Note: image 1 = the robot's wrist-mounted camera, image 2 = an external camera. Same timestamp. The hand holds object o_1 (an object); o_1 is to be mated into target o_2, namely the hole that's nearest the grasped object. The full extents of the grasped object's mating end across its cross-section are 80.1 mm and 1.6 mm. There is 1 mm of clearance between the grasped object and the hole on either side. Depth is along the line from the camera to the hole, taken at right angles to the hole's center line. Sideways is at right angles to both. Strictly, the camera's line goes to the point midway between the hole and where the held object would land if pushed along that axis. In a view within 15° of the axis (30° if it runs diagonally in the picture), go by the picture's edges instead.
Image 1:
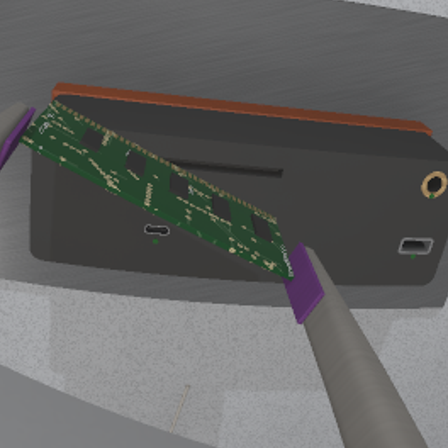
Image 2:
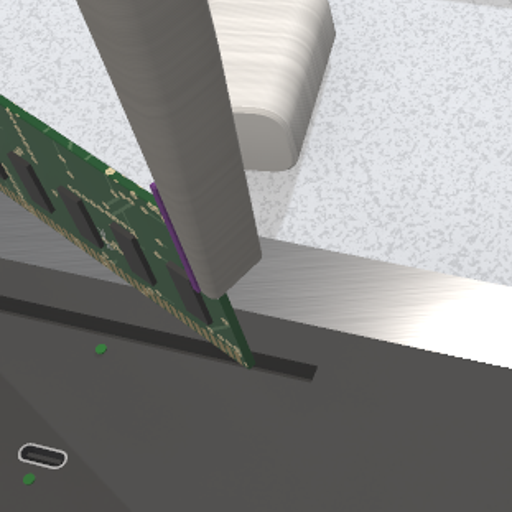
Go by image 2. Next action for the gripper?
Swing the object's tail end 3 deg towards the camera, pivoting on its leading end. Turn it 22 deg counterclockwise, as seen from its tail end. Shift the object 4.1 mm left and 4.2 mm towards the camera. Then push it straight in.
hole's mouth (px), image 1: (165, 162)
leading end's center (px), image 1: (166, 163)
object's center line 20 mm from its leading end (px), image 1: (163, 187)
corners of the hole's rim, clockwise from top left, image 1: (46, 143), (283, 168), (281, 178), (46, 153)
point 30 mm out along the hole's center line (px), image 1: (165, 201)
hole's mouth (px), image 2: (112, 329)
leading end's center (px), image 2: (101, 259)
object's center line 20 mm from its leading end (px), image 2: (65, 188)
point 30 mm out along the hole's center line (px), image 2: (61, 236)
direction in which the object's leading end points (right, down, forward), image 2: [0.07, 0.69, 0.72]
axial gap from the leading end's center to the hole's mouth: 14.8 mm
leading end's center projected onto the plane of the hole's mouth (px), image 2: (124, 303)
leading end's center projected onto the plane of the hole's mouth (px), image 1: (166, 146)
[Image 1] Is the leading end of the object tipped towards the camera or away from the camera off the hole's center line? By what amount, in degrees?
2 deg away
